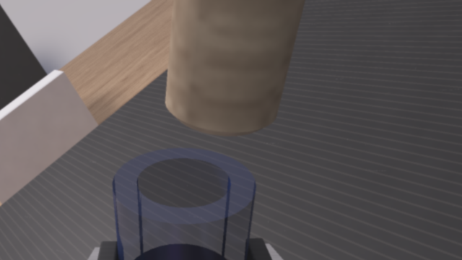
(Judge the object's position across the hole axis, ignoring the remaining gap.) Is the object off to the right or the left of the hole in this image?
The right

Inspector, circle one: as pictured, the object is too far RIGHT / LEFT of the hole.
Right

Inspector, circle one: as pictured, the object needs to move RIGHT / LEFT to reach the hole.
Left

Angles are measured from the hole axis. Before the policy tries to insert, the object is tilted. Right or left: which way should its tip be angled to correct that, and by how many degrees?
Right, 5 degrees

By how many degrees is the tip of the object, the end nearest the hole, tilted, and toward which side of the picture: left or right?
5° to the left

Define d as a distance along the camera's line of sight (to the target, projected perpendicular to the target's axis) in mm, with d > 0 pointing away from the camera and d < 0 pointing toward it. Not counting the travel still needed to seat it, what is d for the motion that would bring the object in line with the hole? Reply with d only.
6.2

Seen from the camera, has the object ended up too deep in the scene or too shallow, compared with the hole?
Too shallow

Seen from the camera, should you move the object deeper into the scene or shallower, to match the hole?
Deeper

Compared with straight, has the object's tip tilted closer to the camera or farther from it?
Farther from the camera.
